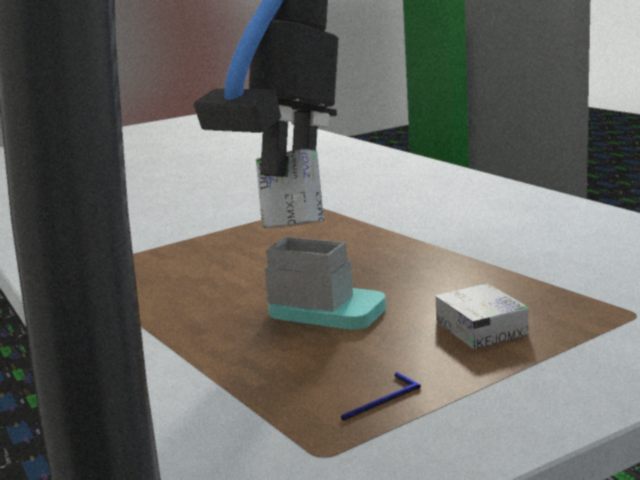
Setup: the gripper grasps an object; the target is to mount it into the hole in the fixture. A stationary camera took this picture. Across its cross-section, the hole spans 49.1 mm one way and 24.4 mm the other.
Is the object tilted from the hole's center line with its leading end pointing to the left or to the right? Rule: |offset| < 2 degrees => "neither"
neither

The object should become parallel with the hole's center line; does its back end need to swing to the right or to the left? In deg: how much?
0 degrees

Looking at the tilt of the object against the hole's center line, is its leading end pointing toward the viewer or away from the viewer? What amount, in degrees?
21 degrees toward

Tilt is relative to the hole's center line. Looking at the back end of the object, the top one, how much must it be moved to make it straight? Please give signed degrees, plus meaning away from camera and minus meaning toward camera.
-21°

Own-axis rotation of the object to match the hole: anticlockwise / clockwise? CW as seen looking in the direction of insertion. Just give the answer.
anticlockwise

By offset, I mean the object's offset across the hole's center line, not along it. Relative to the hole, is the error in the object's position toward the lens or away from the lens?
Away from the lens

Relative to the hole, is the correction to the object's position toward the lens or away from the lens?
Toward the lens

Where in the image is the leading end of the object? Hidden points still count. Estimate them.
[292, 224]

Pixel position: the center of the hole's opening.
[305, 245]

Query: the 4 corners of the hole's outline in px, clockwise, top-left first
[272, 247], [287, 238], [339, 243], [326, 253]

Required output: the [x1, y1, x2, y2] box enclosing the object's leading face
[263, 221, 322, 228]

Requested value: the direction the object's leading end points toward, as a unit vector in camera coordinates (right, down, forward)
[0.10, 0.99, -0.05]

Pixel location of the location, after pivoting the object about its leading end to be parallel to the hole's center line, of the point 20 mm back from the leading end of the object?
[290, 201]

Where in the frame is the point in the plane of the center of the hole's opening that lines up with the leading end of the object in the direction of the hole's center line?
[294, 242]

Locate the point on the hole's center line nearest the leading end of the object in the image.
[304, 227]
